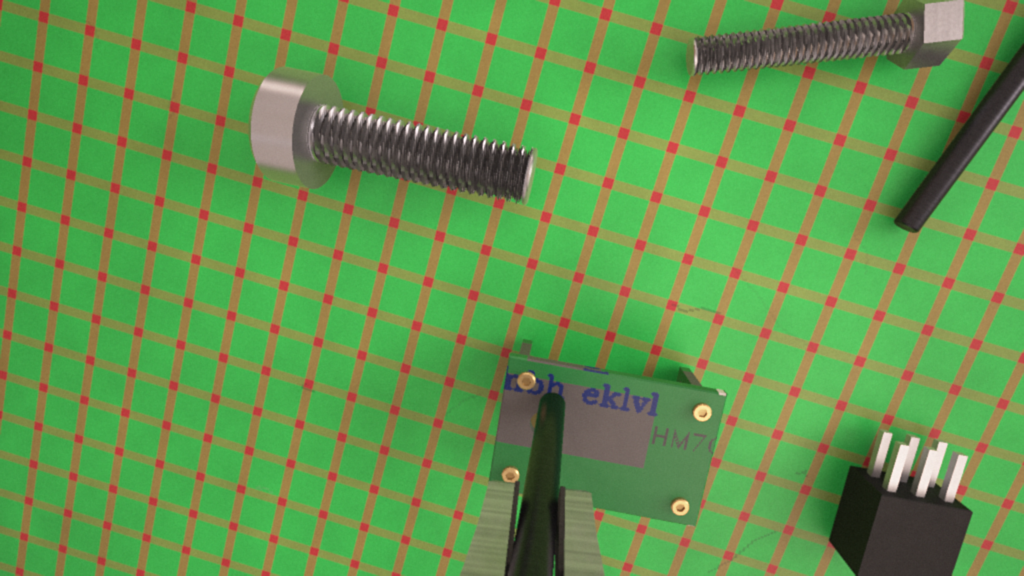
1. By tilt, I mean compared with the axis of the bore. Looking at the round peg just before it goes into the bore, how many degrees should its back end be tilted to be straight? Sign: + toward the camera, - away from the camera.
+4°
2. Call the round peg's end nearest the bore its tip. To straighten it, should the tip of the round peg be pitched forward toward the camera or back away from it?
The tip should be pitched back away from the camera.
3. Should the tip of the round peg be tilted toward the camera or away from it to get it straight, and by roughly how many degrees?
Away from the camera, 4°
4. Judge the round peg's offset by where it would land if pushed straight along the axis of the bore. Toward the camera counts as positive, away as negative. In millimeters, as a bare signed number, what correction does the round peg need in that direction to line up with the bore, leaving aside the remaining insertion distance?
-6
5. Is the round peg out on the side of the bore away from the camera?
No
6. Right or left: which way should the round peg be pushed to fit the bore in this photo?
It should be pushed to the left.
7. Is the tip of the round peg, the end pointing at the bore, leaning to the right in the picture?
Yes
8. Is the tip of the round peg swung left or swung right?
It's swung right.
